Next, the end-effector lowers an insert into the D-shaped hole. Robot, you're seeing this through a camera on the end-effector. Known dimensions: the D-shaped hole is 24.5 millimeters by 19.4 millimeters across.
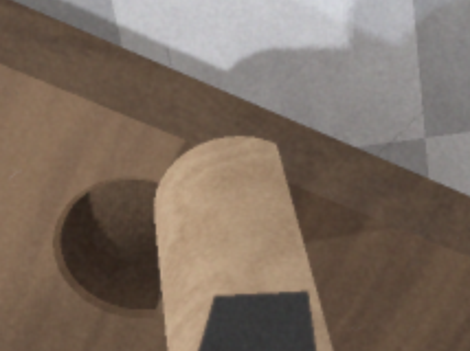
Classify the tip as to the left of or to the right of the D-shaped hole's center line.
right
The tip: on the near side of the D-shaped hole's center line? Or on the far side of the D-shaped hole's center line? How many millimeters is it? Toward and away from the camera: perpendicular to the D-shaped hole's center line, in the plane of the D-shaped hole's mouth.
13 mm to the near side
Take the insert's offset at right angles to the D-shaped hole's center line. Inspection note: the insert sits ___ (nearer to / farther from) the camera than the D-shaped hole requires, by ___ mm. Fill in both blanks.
Nearer to, 13 mm
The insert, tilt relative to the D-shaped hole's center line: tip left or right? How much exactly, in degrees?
8.1° left
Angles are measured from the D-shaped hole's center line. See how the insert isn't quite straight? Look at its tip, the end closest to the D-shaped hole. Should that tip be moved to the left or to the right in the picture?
Right
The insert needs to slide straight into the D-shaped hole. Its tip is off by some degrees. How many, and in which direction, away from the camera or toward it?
1.8 degrees, toward the camera.
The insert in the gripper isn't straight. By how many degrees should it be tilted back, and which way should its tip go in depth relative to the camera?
1.8°, tip away from the camera
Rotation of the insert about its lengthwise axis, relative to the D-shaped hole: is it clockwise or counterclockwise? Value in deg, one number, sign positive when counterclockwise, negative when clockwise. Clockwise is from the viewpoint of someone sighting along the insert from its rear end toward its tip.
+28.4
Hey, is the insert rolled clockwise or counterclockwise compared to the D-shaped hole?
counterclockwise
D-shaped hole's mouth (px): (137, 250)
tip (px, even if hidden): (233, 202)
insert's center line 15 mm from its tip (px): (245, 259)
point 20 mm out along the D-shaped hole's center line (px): (123, 324)
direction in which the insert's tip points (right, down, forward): [-0.16, -0.58, 0.80]
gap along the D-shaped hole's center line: 4 mm
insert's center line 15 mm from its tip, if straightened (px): (230, 255)
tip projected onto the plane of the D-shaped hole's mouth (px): (234, 188)
